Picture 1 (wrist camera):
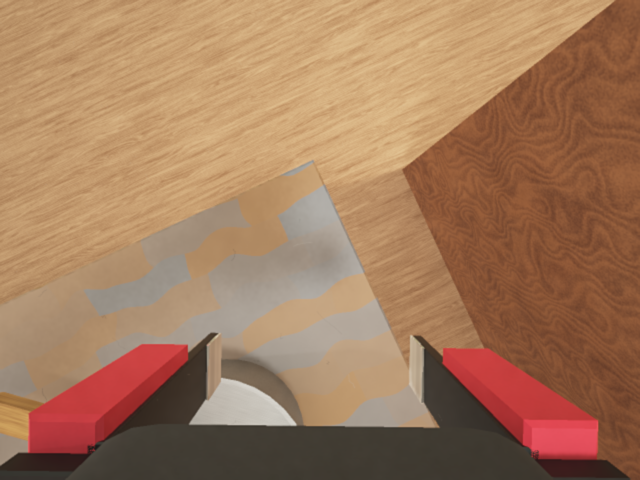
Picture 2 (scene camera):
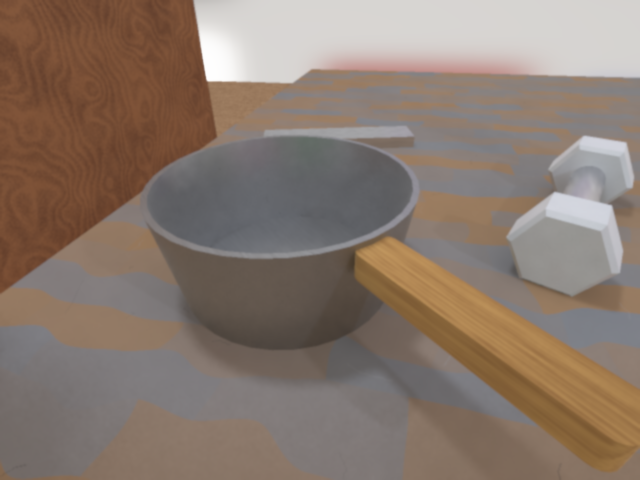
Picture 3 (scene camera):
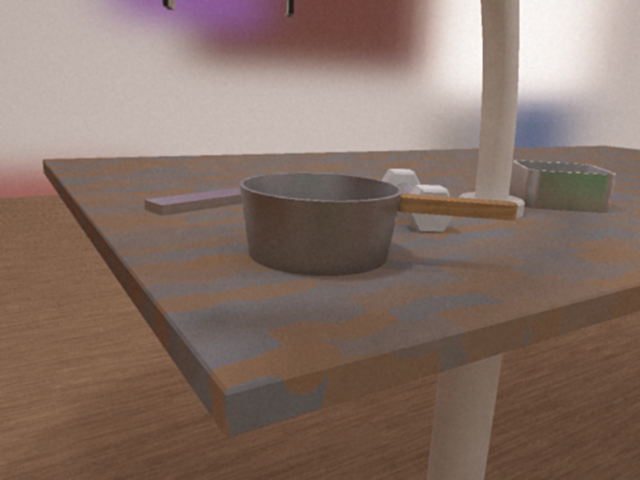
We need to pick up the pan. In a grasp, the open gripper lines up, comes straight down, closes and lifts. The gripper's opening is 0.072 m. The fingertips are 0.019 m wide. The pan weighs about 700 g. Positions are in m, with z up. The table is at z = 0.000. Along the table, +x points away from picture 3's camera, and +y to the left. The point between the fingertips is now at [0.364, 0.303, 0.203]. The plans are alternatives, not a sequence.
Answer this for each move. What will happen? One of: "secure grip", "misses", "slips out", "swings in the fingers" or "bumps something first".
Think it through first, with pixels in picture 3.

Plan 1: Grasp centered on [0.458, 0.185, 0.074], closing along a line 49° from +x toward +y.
Open fingertips: [349, 186] and [418, 198]
Their height above the table: 0.074 m
Way in: clear.
Between the pads: nothing. They close 0.005 m short of it.
Answer: misses

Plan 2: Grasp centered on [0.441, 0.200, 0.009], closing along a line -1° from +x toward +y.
Open fingertips: [365, 281] and [360, 255]
Their height above the table: 0.009 m
Way in: clear.
The fingers overlap it by 0.060 m from their tips.
Width at the pads: 0.025 m
Once gripped, the pads press on it about 30° from head-on.
Weight: about 700 g
Center of mass: [324, 228], 0.068 m horizontally from the middle of where it's gripped
That's more twist than the pads can resist.
Answer: swings in the fingers
